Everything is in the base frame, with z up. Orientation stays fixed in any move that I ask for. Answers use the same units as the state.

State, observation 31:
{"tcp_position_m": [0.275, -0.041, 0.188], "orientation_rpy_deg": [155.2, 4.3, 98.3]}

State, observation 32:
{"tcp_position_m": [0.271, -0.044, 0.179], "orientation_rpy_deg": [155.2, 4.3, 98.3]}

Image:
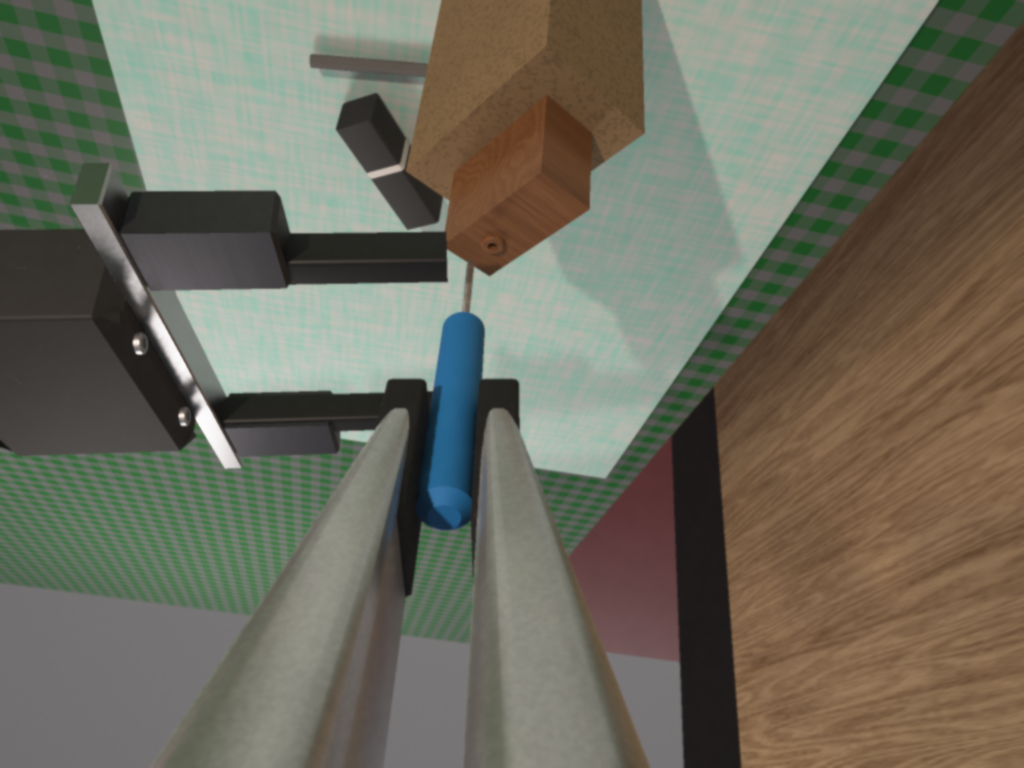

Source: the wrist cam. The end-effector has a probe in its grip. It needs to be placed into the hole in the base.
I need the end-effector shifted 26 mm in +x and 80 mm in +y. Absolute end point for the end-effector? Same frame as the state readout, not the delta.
[0.297, 0.036, 0.179]
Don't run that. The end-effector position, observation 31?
[0.275, -0.041, 0.188]
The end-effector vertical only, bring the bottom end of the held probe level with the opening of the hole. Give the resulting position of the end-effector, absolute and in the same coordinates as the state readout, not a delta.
[0.271, -0.044, 0.176]
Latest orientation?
[155.2, 4.3, 98.3]
